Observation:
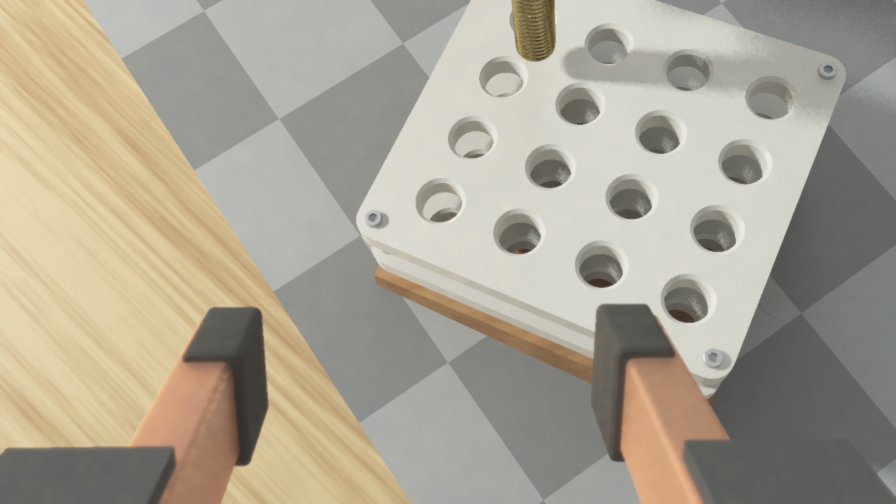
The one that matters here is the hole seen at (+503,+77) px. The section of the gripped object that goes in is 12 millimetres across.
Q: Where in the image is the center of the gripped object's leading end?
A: (535, 45)
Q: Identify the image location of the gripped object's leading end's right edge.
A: (555, 43)
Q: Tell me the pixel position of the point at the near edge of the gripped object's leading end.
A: (537, 62)
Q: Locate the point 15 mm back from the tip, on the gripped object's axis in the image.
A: (534, 16)
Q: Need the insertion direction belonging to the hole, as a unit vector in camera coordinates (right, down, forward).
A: [0.12, 0.34, 0.93]
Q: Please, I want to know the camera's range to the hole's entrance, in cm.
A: 28.7 cm
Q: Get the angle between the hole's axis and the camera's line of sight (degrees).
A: 31
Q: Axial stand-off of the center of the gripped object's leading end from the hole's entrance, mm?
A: 8.2 mm
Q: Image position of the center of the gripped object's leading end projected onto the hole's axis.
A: (501, 62)
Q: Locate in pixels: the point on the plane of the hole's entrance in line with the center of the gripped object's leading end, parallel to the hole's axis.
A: (536, 60)
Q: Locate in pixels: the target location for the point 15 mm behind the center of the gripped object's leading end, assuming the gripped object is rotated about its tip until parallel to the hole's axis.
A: (533, 16)
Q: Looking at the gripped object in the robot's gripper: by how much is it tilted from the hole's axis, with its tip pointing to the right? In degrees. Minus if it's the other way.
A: 0
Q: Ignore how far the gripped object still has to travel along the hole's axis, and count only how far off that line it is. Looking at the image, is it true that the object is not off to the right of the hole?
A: No
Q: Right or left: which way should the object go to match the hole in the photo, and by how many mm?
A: Left, 10.4 mm
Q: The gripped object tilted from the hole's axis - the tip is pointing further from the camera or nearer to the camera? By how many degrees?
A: 1° further
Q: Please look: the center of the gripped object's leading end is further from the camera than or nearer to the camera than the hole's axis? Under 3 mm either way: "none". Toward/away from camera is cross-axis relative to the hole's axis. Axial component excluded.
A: Further
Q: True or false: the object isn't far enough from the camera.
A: False
